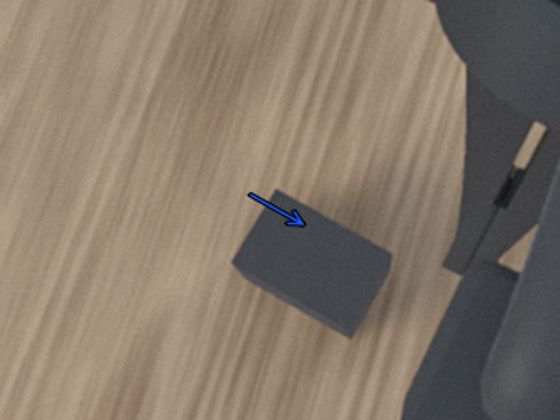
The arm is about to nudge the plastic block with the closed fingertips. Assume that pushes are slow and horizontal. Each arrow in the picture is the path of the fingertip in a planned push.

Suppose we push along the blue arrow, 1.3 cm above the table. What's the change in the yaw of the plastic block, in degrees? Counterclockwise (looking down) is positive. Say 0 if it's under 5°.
-18
